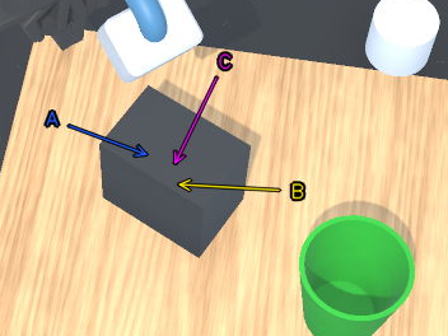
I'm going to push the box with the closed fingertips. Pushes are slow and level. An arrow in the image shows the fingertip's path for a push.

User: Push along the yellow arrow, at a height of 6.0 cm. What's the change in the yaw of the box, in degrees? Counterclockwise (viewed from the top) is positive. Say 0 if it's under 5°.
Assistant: -23
